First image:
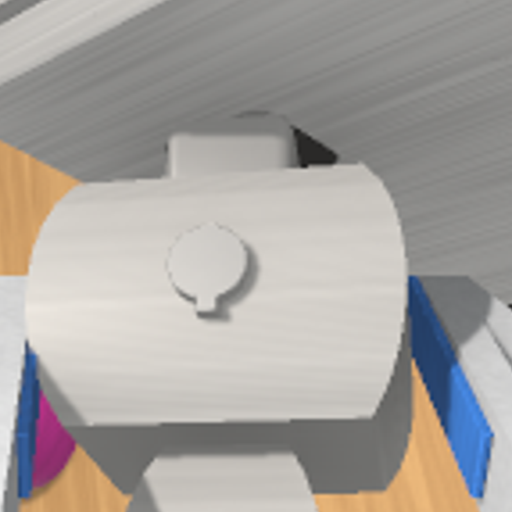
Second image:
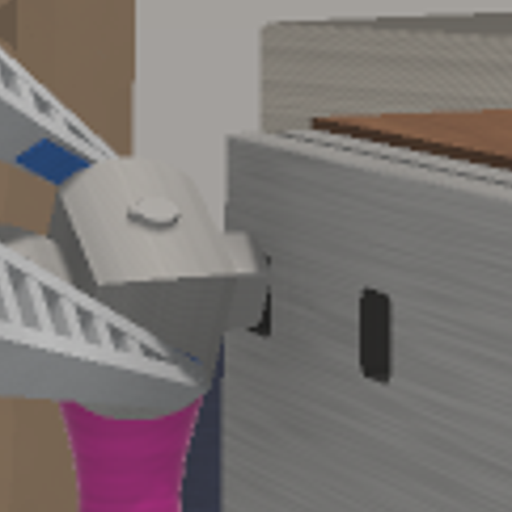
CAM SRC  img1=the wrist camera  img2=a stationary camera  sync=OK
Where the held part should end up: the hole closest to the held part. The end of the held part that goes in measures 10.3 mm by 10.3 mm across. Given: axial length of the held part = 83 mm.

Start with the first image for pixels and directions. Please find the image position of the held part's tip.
(236,148)

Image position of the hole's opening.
(251,153)

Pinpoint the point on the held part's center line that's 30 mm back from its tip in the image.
(233,492)

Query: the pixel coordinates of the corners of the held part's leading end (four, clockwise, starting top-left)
(169,123), (287,113), (299,171), (190,179)

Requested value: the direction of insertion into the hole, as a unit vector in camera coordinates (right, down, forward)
[0.08, -0.92, 0.38]

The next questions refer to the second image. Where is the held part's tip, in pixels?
(255,278)

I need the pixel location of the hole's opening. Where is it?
(258,293)

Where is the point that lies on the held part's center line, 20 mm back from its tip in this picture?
(118,288)

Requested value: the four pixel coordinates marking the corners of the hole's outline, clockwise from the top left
(246,248), (271,256), (270,339), (245,329)

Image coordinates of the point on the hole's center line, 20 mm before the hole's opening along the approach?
(119,302)

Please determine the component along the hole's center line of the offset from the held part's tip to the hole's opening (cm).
0.0 cm

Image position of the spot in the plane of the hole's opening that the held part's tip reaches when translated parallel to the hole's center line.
(258,278)

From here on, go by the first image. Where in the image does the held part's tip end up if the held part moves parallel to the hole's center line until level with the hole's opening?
(236,143)

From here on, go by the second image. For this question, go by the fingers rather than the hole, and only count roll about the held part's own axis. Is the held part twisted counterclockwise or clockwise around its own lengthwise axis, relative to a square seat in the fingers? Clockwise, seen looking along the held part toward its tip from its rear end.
counterclockwise

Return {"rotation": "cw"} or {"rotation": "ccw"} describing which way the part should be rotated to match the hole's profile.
{"rotation": "ccw"}

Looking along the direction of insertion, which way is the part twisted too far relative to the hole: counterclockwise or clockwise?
clockwise

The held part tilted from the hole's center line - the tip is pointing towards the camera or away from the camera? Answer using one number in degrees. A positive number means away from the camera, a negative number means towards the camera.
3

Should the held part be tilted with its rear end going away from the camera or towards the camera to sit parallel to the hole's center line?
away

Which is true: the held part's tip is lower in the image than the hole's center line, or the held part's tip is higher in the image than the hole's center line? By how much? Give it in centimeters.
higher, 0.2 cm

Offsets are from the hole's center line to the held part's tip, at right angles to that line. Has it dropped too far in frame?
No

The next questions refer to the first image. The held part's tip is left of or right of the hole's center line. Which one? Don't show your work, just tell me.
left

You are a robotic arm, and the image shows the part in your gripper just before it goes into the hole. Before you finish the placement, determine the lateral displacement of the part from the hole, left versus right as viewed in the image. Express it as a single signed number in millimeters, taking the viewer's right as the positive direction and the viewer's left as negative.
-1 mm

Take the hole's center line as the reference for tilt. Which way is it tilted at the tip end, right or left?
left
